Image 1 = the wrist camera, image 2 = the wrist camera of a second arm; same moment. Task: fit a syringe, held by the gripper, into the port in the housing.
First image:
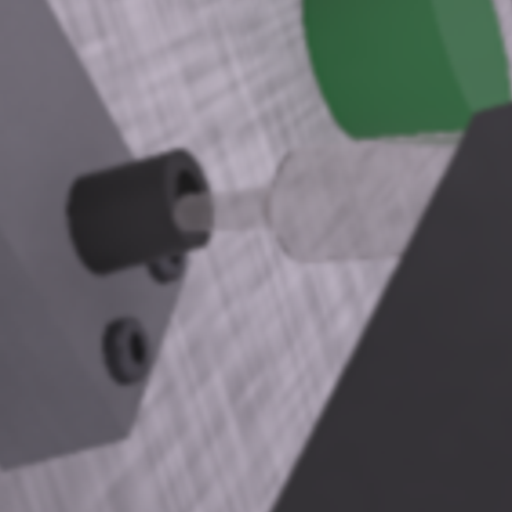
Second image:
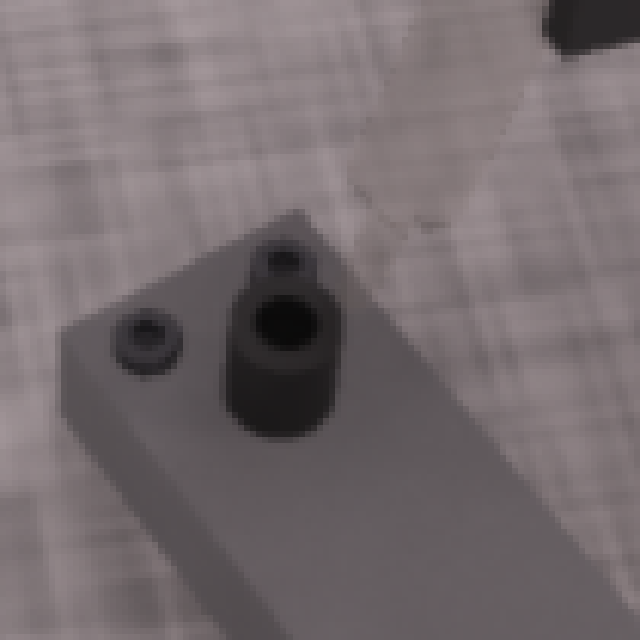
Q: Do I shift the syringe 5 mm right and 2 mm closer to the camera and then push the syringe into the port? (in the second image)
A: No. That move goes the wrong way. Tilt the syringe's rear end 14° left and 12° closer to the camera, pivoting on its tip. Move the syringe 5 mm left and 2 mm closer to the camera. Then push it straight in.
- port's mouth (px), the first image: (190, 197)
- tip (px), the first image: (186, 213)
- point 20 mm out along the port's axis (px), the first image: (389, 141)
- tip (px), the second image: (351, 297)
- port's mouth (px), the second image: (286, 323)
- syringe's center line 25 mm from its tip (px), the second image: (462, 69)
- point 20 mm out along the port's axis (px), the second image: (302, 169)
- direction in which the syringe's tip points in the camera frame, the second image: [-0.29, 0.63, 0.72]
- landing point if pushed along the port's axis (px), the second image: (350, 310)
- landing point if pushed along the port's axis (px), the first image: (169, 218)
